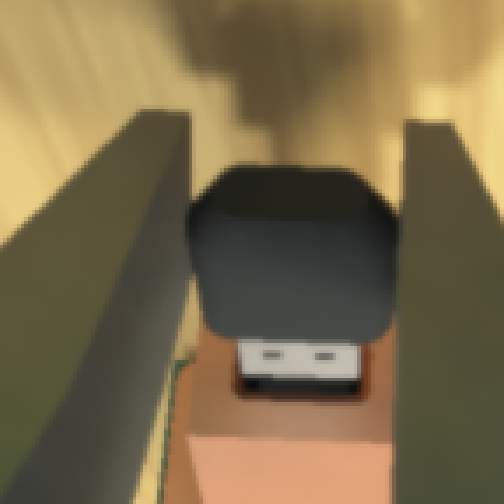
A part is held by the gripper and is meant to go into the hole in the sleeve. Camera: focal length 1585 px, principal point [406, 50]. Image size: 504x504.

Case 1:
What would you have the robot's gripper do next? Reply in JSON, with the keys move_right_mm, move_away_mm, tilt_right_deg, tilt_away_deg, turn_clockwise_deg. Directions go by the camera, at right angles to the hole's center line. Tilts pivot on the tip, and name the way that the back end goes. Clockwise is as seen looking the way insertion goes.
{"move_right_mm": 0.0, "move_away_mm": 0.0, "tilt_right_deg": 0, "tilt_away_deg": 0, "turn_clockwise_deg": 0}
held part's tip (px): [301, 356]
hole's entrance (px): [302, 370]
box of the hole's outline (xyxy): [240, 345, 363, 396]
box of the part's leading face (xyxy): [241, 334, 359, 379]
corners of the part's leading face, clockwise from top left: [245, 334], [359, 338], [357, 379], [241, 375]
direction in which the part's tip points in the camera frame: [-0.03, 0.55, 0.84]
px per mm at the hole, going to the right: 9.4
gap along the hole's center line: 3.9 mm
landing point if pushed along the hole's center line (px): [302, 370]
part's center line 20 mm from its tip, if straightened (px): [296, 274]
